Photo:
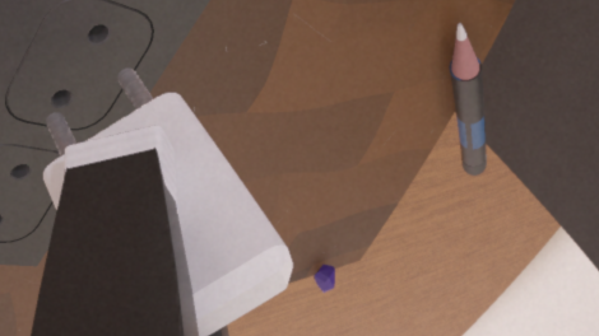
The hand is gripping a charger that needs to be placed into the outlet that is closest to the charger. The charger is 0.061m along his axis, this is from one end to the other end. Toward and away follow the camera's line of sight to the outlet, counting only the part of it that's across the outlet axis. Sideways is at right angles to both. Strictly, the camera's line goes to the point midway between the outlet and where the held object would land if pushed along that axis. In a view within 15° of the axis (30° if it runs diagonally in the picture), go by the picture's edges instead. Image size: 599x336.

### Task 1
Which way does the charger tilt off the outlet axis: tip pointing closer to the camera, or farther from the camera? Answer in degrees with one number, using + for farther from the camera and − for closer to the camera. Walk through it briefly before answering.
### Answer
If it were straight, the charger would be seen about 44° from end-on
It's seen about 44° from end-on
Its rear end leans 44 - 44 = 0°
Answer: 0

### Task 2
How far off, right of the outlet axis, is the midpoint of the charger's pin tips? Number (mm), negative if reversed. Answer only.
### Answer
-1.4

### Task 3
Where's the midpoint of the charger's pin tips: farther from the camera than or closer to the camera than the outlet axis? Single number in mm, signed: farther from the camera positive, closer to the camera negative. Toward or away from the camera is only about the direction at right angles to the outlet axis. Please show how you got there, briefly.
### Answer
Tip at (89, 96), outlet at (80, 67)
Gap along the axis ≈ 8.4 mm
Pushed straight in, it lands at (77, 75)
Its miss has a component of 5.2 px farther from the camera
Scale that way ≈ 3.18 px/mm
Offset = 5.2 / 3.18 = 1.6 mm
Answer: 1.6

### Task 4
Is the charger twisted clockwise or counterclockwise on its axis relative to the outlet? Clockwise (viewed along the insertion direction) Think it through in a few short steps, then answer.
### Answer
Across its tip, its midline runs from (46, 123) to (133, 69)
Matched to the outlet, that would run from (66, 134) to (114, 55)
So it's rolled about 35° clockwise
Answer: clockwise

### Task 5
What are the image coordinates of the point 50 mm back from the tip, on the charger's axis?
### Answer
(186, 269)

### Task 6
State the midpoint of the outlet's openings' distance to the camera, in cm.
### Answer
14.6 cm

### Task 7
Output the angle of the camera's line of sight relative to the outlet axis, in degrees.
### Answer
41°

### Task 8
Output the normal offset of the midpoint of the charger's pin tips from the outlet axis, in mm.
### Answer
2.1 mm
